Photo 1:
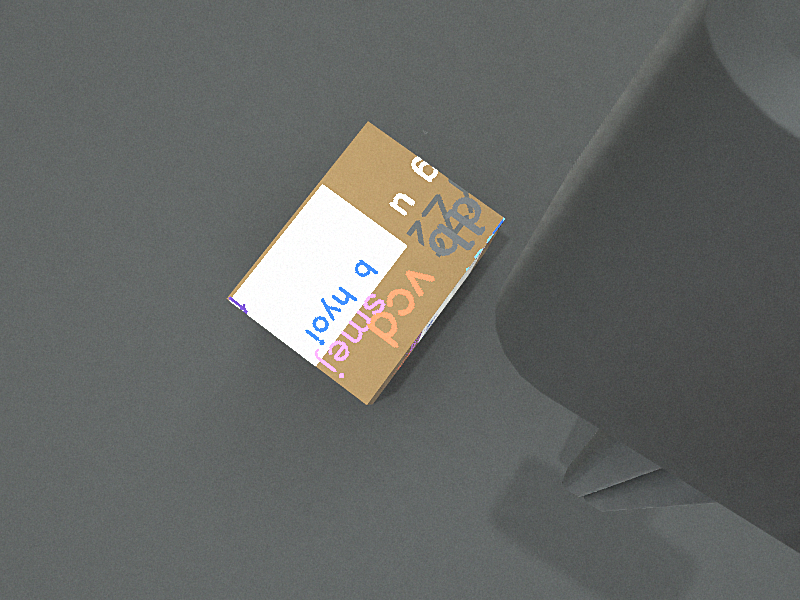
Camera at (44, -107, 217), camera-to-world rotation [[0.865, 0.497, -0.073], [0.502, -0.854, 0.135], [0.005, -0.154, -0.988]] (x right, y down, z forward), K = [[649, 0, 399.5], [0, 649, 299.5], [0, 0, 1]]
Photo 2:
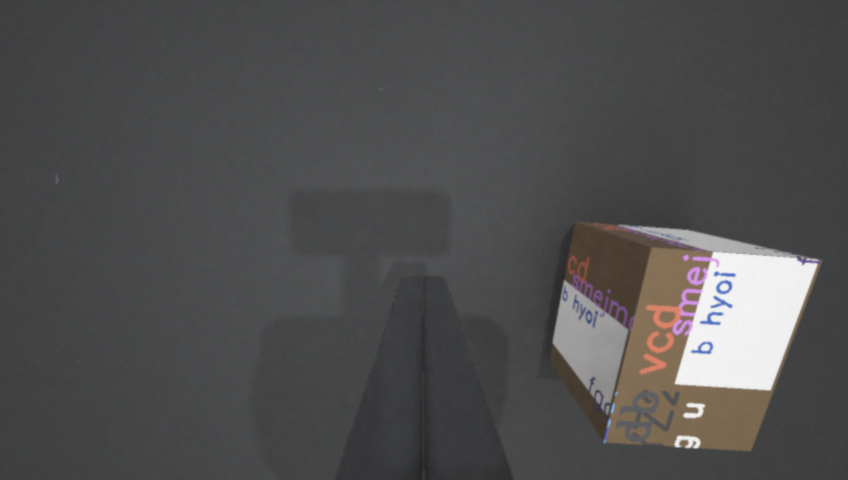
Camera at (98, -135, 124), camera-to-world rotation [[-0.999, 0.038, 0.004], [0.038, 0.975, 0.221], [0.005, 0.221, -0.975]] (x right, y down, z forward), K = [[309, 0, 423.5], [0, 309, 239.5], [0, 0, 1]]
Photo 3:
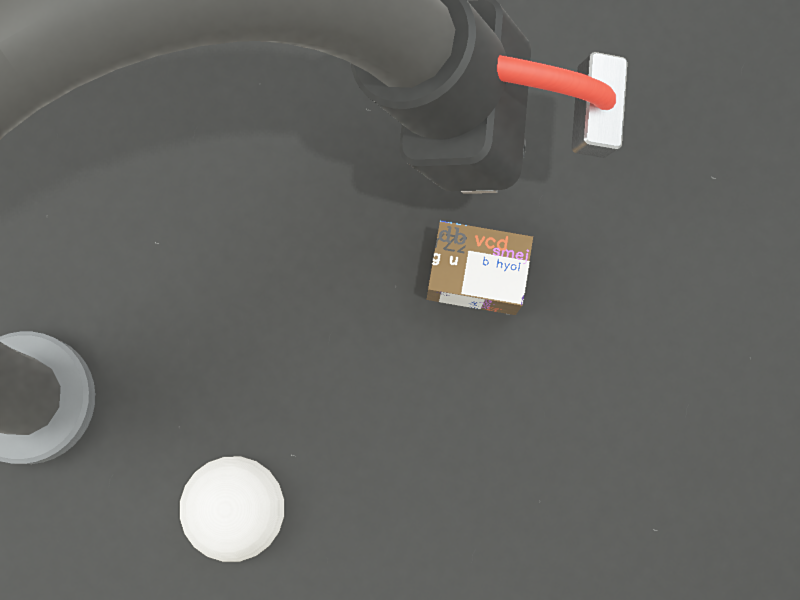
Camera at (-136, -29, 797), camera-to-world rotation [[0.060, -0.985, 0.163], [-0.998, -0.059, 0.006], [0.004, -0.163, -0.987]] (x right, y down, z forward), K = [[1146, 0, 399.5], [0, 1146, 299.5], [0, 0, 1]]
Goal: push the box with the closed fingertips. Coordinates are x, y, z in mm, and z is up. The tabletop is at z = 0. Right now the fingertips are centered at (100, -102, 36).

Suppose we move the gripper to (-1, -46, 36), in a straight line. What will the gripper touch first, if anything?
The box
